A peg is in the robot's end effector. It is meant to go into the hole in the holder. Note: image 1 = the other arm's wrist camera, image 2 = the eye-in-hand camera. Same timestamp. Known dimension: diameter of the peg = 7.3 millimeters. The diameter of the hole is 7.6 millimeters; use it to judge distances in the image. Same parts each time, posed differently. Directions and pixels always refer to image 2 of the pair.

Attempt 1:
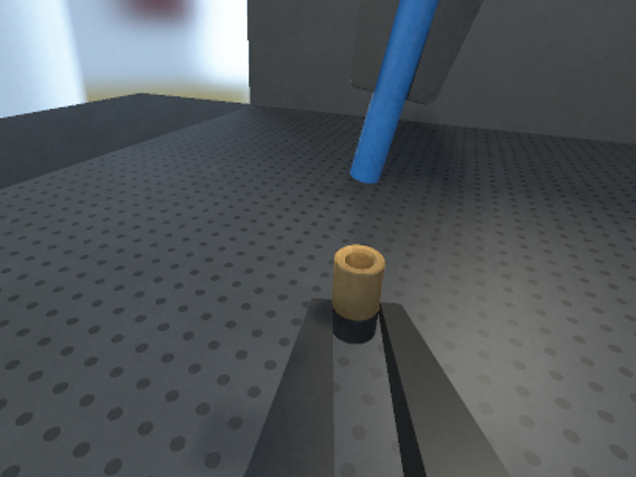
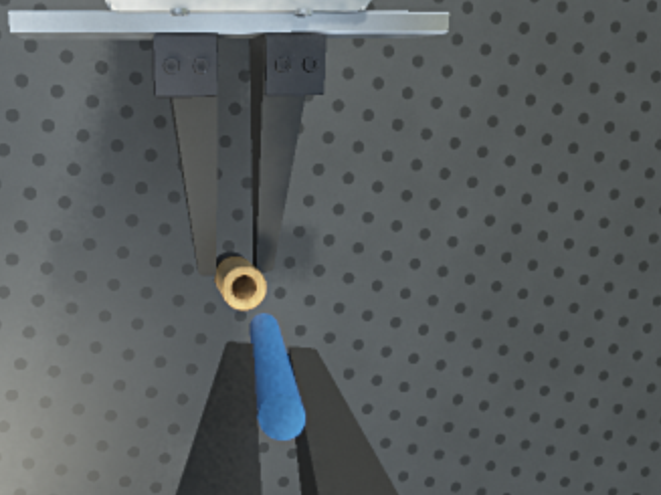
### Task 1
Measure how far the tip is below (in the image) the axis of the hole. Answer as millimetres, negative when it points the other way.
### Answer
4.7
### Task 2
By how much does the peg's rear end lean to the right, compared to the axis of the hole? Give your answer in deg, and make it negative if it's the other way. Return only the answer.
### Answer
-11
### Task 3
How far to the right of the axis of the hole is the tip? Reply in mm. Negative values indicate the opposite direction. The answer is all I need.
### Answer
0.5
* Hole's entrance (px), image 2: (244, 288)
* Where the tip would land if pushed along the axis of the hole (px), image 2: (246, 303)

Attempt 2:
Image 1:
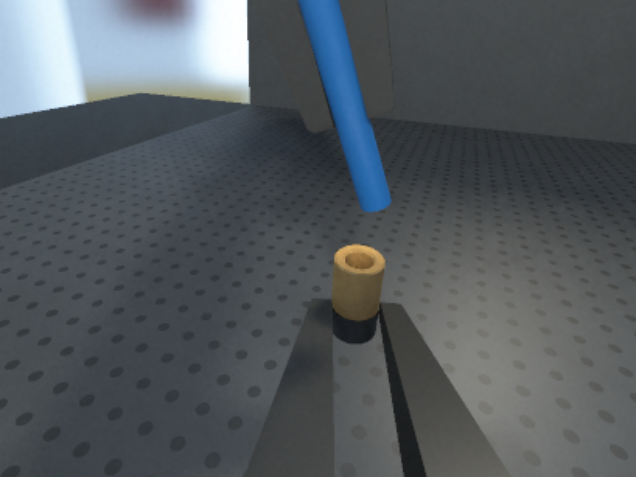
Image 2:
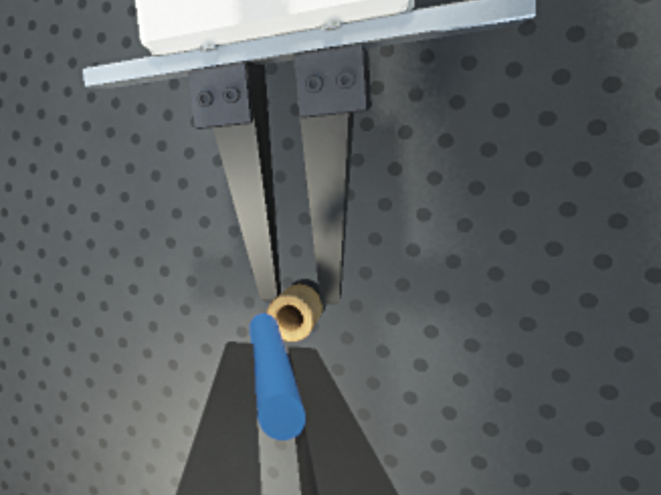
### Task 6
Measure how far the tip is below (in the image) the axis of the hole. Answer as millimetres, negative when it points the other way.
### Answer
-2.0
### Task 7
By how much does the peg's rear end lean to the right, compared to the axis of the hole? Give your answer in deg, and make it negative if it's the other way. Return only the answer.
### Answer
19
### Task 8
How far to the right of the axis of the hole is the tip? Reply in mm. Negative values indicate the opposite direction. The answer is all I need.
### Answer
-2.3
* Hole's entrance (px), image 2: (289, 318)
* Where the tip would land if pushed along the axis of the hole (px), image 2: (281, 310)

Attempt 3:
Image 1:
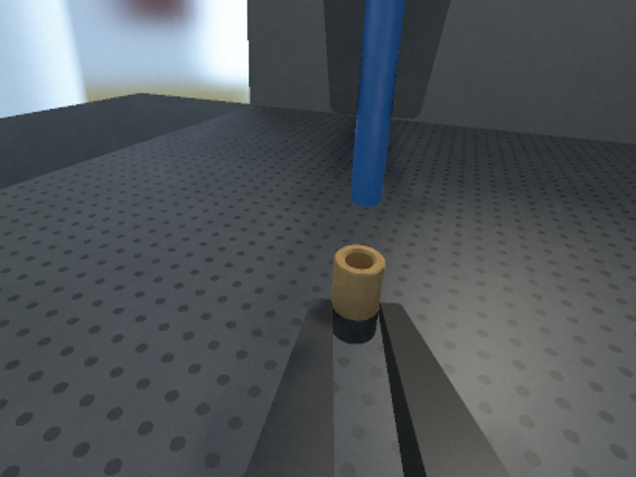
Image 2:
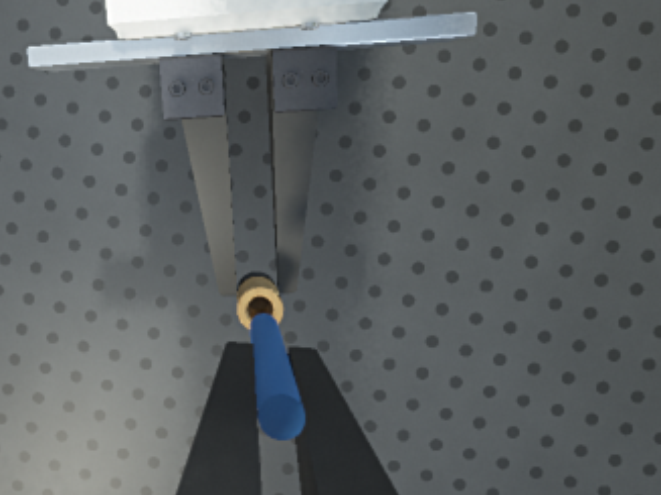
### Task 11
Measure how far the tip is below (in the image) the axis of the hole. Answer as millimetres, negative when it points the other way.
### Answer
0.0
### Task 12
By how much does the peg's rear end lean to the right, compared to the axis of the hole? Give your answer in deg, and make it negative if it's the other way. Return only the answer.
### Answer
0
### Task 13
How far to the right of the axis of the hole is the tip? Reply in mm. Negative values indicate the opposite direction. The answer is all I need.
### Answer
0.0
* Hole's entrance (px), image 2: (260, 309)
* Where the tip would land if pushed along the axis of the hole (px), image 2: (260, 309)

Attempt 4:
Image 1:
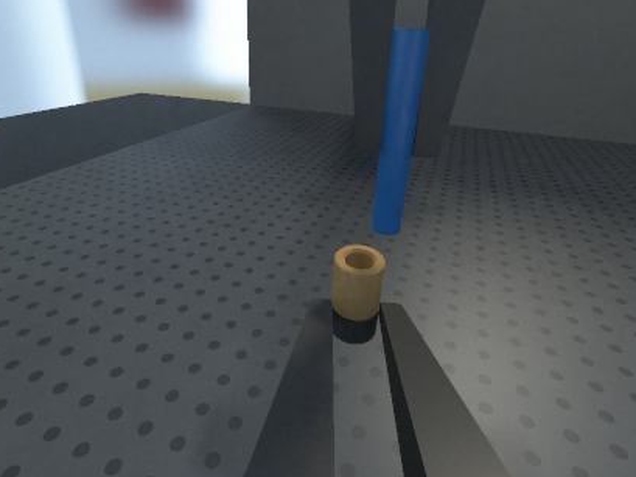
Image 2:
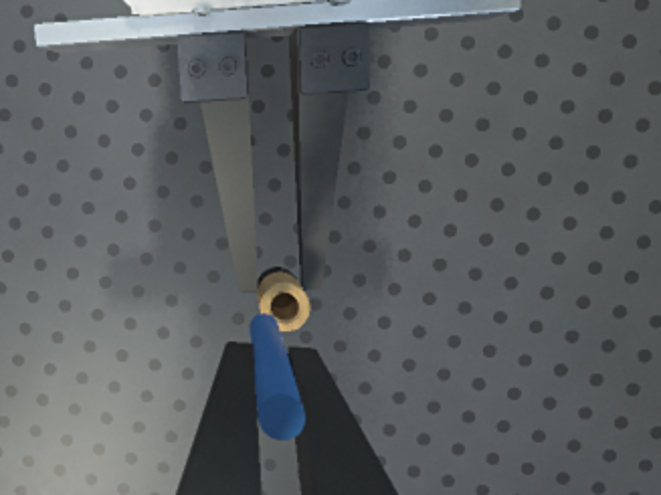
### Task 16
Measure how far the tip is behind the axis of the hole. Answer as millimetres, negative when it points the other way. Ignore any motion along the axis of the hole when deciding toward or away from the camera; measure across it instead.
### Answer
1.4
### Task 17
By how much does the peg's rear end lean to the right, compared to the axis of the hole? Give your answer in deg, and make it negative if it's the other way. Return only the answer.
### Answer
0
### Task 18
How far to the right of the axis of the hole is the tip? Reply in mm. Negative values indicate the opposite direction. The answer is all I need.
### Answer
-6.7
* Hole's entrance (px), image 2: (285, 307)
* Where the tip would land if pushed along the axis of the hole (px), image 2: (262, 319)

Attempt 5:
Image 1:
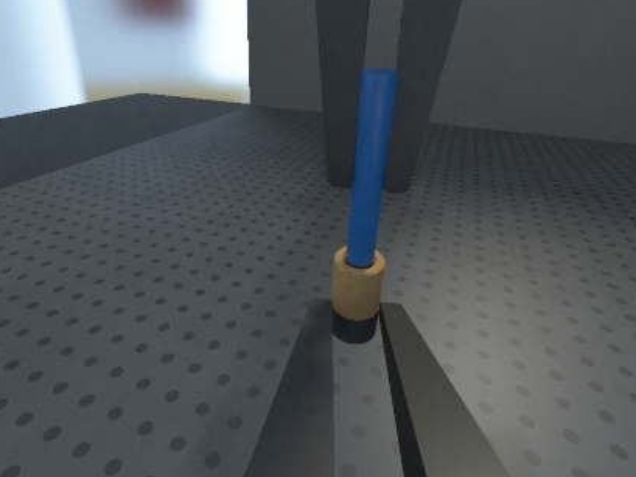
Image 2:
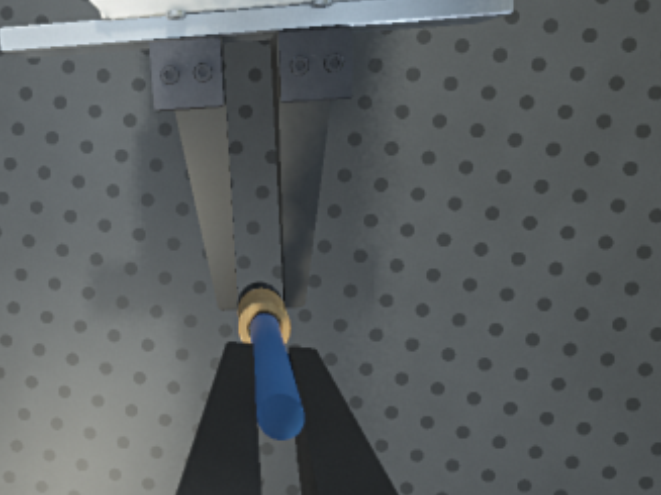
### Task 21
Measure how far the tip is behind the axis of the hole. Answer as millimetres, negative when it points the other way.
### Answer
0.1
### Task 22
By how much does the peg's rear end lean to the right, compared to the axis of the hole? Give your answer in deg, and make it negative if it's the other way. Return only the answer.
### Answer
0
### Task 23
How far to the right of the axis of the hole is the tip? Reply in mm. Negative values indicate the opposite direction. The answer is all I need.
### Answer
0.0
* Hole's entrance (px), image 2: (264, 327)
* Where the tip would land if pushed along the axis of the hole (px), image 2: (264, 327)
